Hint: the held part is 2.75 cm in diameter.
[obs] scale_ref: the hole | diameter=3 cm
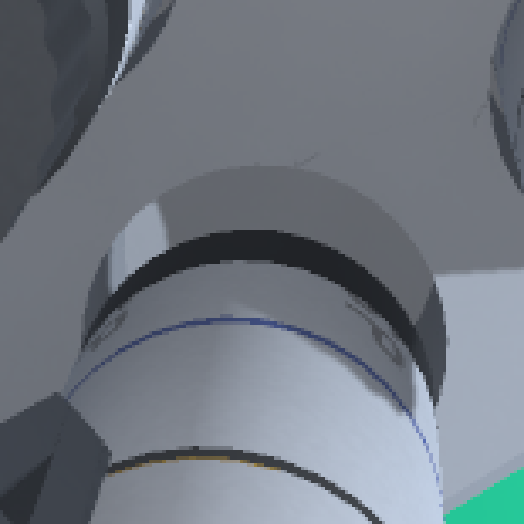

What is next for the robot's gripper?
It's lined up and straight, so guide it straight in.
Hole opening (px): [263, 345]
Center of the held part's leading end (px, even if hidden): [254, 397]
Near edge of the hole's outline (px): [293, 167]
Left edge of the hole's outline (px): [83, 314]
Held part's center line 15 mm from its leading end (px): [239, 490]
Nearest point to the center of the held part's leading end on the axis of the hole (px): [255, 394]
